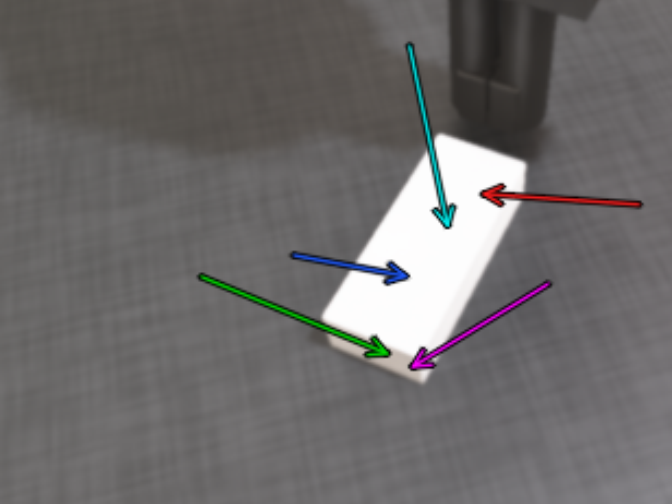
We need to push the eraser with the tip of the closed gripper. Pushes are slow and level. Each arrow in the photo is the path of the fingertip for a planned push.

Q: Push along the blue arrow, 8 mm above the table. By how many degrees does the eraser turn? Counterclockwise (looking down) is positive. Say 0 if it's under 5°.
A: 35

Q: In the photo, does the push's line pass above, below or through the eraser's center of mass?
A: Below it

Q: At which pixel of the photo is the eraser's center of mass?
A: [431, 251]

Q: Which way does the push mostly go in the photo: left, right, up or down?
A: right

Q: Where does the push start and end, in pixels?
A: From [293, 255] to [405, 276]
